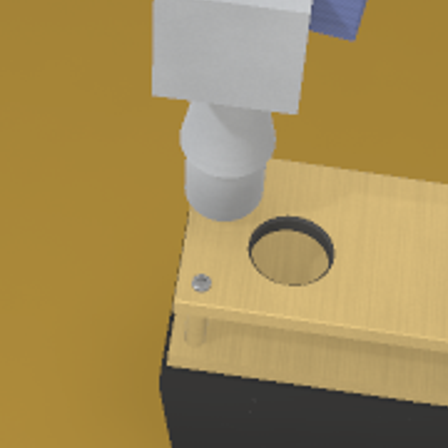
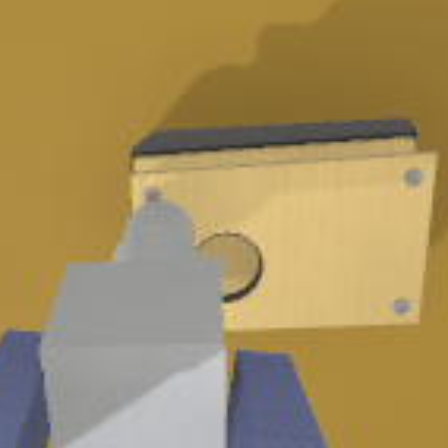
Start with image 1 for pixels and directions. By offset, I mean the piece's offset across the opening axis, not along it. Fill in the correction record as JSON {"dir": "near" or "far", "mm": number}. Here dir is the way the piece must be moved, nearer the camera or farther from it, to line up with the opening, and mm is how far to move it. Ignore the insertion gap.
{"dir": "near", "mm": 11.8}

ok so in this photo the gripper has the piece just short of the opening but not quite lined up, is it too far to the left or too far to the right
too far to the left

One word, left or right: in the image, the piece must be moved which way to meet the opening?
right

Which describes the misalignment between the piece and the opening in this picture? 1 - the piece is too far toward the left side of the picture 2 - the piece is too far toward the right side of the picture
1

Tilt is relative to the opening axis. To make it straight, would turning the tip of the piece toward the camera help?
Yes
